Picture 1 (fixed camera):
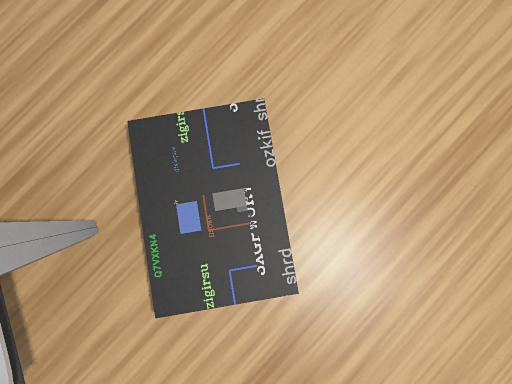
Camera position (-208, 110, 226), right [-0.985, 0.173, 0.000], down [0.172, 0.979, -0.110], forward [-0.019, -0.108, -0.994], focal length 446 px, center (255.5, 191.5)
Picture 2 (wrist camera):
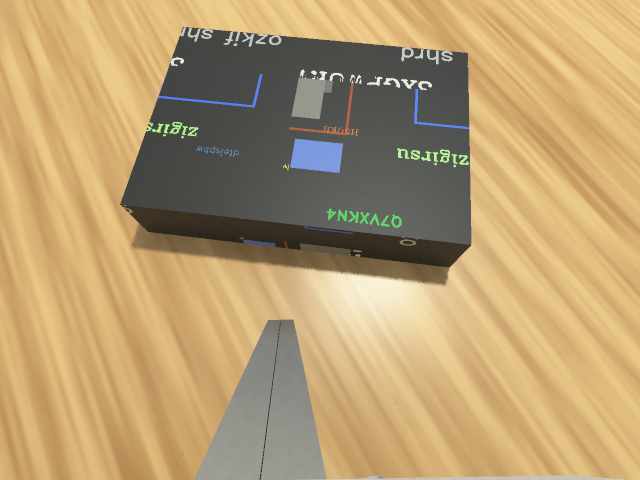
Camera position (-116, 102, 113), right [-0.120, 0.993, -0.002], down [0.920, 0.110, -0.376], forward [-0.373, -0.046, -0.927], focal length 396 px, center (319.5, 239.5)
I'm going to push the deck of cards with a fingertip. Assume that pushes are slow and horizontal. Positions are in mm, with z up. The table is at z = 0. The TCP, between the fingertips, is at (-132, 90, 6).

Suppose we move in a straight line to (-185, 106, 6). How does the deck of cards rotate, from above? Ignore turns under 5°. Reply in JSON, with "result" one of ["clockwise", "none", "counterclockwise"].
{"result": "counterclockwise"}

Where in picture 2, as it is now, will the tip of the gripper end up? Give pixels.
(357, 167)

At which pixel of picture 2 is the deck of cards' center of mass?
(309, 141)

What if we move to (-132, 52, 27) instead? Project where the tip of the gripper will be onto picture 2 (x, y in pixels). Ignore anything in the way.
(105, 296)

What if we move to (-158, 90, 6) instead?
(296, 241)
